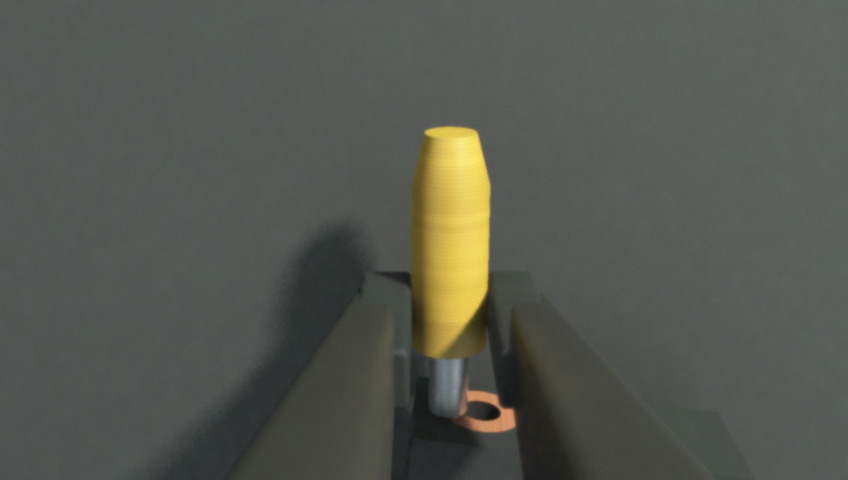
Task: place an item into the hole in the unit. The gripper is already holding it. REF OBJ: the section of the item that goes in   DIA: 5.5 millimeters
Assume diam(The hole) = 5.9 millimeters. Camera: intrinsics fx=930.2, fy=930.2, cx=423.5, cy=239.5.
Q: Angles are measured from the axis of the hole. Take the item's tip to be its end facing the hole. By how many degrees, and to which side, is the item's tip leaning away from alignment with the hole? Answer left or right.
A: 7 degrees, right

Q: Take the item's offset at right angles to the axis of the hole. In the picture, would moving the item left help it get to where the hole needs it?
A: No

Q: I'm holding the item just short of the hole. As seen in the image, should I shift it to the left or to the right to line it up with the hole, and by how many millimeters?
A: To the right, 4.6 mm

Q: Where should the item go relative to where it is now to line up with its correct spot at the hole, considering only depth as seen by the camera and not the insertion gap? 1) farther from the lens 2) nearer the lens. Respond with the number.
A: 1

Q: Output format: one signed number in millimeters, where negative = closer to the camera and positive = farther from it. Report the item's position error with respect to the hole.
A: -2.9

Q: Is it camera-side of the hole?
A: Yes.
